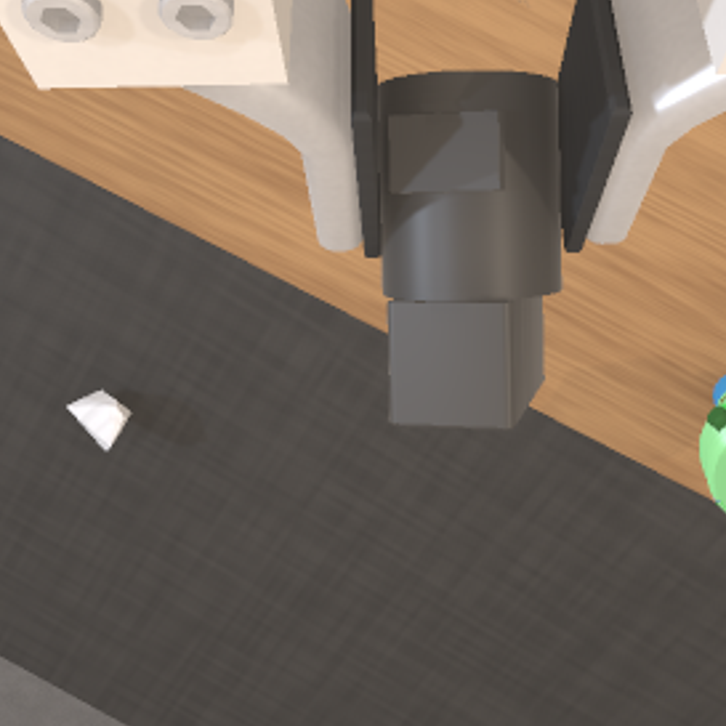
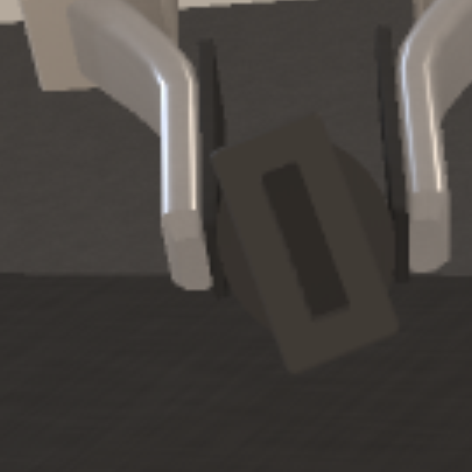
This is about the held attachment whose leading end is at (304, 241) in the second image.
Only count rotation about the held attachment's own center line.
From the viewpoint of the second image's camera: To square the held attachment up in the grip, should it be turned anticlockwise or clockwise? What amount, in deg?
17° clockwise
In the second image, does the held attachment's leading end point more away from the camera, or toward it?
toward
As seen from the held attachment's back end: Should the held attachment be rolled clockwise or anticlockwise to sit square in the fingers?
anticlockwise
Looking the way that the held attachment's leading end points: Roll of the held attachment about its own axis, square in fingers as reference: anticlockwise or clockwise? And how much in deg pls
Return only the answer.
17° clockwise
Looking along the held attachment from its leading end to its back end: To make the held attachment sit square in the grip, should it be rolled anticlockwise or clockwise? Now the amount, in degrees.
17° clockwise
